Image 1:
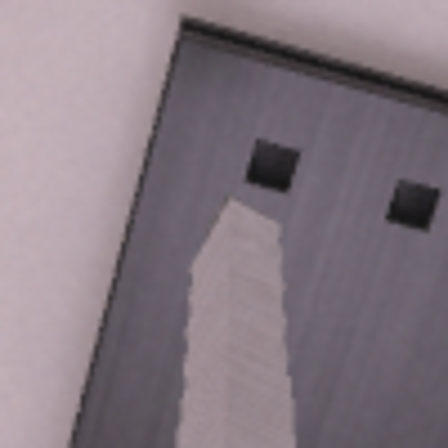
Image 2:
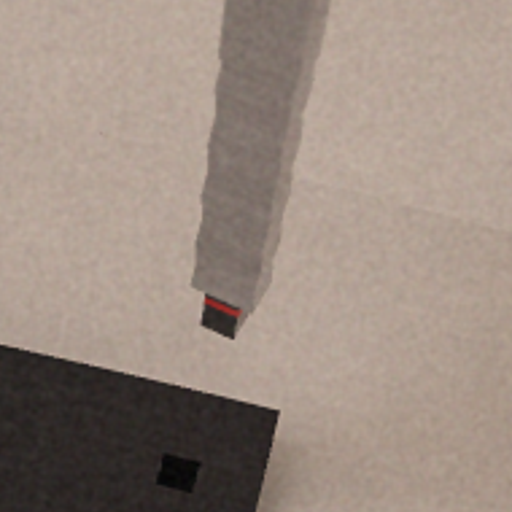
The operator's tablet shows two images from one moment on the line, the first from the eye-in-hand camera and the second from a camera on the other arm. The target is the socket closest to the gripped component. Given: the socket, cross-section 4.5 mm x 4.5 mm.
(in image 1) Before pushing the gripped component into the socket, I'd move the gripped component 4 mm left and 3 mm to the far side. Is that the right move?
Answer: No. That move goes the wrong way. Roll the gripped component 13.1° counterclockwise, as seen from its back end. Shift the gripped component 4 mm right and 3 mm to the far side. Then slide it straight in.
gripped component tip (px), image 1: (235, 221)
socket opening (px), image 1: (272, 167)
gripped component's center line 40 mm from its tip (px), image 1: (233, 408)
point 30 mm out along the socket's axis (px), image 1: (277, 268)
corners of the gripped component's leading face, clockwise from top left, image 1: (227, 192), (265, 213), (244, 250), (206, 229)
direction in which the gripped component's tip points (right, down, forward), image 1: [0.01, -0.48, 0.88]
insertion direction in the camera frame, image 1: [0.01, -0.48, 0.88]
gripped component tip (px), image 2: (224, 320)
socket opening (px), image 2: (178, 472)
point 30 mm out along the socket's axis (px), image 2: (198, 331)
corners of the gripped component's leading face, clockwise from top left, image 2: (216, 301), (248, 315), (233, 341), (200, 326)
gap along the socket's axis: 27 mm
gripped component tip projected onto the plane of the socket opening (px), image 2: (203, 446)
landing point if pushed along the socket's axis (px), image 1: (236, 136)
